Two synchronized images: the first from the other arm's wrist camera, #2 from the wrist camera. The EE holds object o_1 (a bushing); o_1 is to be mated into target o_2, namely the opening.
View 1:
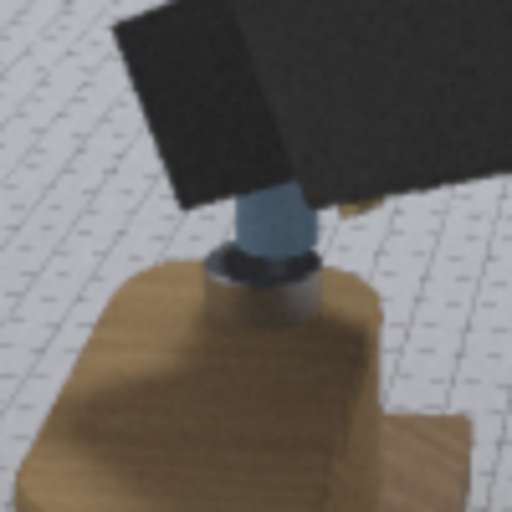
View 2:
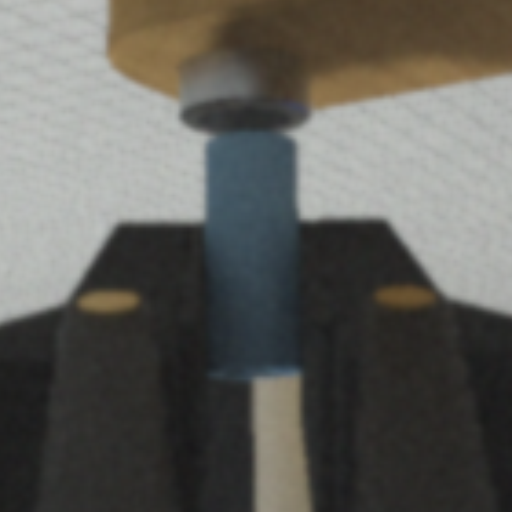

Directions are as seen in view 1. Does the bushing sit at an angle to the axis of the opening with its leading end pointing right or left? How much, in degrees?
0 deg

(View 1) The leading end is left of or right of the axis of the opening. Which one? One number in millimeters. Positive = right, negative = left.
+2

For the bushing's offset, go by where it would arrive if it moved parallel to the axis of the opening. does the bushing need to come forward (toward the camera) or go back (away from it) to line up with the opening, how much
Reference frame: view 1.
back, 2 mm

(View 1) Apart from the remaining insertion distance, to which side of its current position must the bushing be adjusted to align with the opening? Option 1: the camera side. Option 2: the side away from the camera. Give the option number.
2
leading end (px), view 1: (277, 241)
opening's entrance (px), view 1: (262, 259)
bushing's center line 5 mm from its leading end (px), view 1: (276, 201)
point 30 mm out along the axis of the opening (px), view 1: (257, 15)
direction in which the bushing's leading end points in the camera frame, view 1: [-0.01, 0.88, 0.48]
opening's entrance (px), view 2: (245, 120)
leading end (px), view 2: (250, 144)
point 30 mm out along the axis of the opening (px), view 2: (249, 405)
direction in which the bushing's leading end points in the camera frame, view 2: [-0.02, -0.96, 0.29]
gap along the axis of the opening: 3 mm
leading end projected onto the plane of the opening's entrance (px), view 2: (250, 112)
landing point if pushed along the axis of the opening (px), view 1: (278, 267)

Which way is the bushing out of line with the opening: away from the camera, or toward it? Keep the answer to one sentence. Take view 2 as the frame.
It is out of line toward the camera.

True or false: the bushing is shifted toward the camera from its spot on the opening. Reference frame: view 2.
True
